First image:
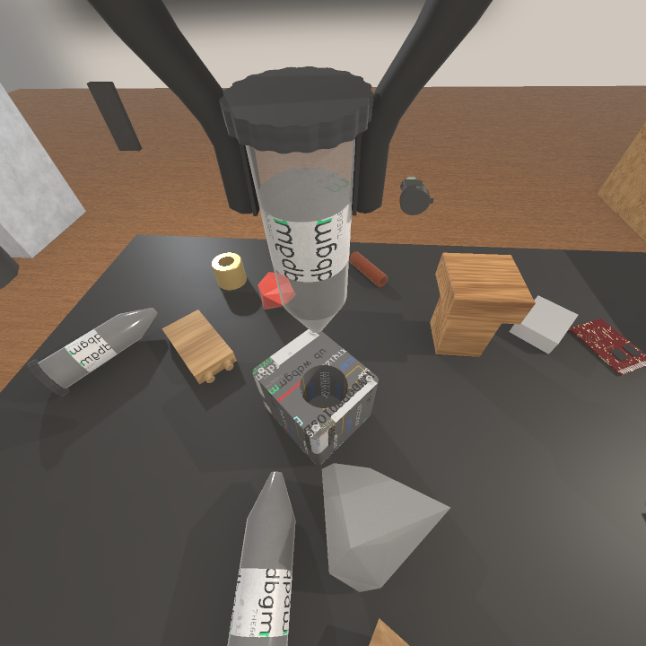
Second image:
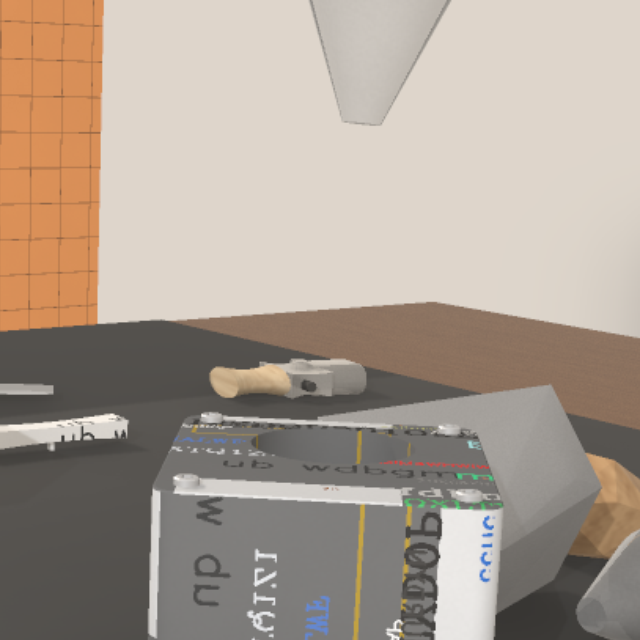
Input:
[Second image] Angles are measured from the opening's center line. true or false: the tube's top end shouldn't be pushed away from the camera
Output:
true

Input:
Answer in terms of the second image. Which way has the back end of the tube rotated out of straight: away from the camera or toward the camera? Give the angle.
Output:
Away from the camera, 4°

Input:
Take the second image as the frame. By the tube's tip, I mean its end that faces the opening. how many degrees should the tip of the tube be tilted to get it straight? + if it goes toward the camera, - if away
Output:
-4°

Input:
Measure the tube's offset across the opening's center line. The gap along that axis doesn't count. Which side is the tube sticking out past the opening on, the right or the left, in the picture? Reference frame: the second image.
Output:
right

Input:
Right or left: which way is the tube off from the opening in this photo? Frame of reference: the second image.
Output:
It's off to the right.

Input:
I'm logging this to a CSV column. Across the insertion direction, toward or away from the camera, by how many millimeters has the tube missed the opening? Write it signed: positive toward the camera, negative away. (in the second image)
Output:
1.1

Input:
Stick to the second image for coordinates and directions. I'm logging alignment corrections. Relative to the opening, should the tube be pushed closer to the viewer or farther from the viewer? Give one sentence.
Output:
It should be pushed farther from the viewer.

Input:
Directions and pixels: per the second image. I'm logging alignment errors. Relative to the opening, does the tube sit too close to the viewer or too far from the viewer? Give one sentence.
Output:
It sits too close to the viewer.

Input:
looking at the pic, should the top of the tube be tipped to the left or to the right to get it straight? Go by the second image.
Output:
left
